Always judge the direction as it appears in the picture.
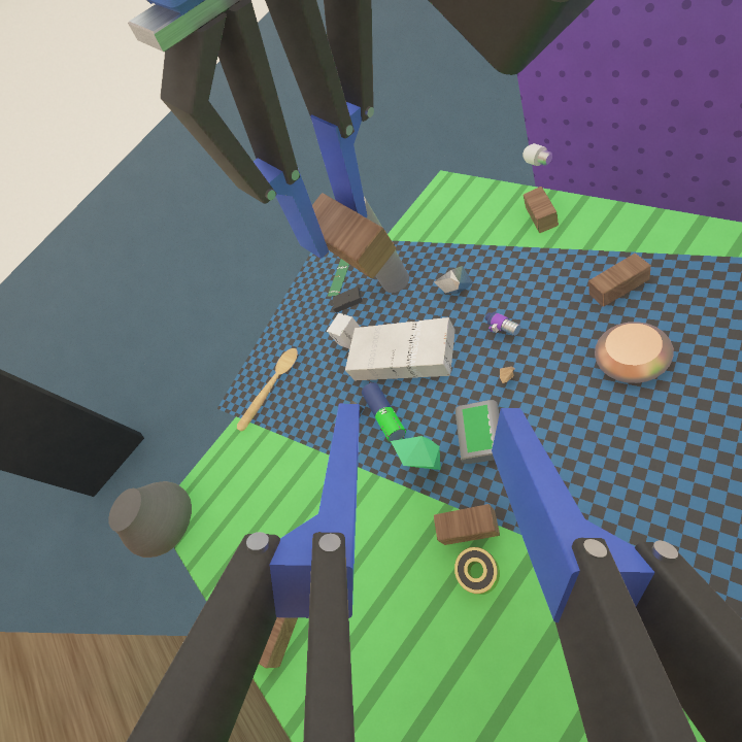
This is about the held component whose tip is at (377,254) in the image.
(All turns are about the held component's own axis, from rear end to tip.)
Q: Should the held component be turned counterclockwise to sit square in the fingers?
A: No
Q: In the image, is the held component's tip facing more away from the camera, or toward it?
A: Toward
